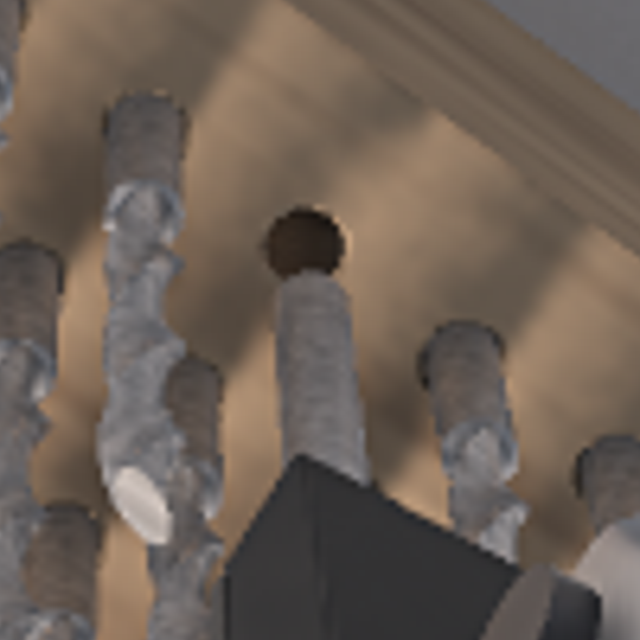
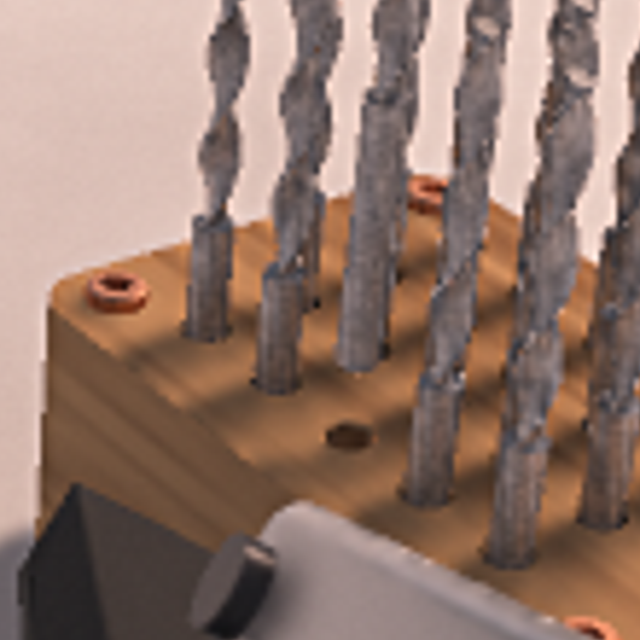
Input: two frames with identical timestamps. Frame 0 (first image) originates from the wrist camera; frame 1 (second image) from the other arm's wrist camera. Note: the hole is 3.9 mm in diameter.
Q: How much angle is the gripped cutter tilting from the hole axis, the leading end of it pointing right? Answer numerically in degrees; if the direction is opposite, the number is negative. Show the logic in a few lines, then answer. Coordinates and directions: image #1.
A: Leading end at (310, 305)
10 mm back along its center line: (318, 397)
If it were straight, that would be at (318, 396)
The difference has a component of 0.3 px left
At about 22.77 px/mm, that's 0.3 / 22.77 = 0.0 mm
Its rear end leans asin(0.0 / 10) = 0° that way
So: 0
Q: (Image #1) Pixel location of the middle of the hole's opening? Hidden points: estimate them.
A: (304, 249)
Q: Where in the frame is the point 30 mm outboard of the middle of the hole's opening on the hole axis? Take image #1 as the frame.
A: (331, 535)
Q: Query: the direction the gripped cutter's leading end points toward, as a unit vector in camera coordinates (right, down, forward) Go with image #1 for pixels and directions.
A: [0.01, -0.22, 0.97]
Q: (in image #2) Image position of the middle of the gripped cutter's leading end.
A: (356, 364)
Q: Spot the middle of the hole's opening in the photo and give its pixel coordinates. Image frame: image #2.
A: (348, 435)
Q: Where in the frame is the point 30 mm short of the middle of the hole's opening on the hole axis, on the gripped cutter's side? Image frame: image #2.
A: (387, 94)
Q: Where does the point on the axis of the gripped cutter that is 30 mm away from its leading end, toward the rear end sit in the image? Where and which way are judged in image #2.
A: (396, 13)
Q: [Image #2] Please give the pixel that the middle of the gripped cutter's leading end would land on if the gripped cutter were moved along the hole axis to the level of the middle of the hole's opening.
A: (348, 434)
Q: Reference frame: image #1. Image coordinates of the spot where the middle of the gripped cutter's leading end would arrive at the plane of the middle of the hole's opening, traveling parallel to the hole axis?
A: (305, 249)
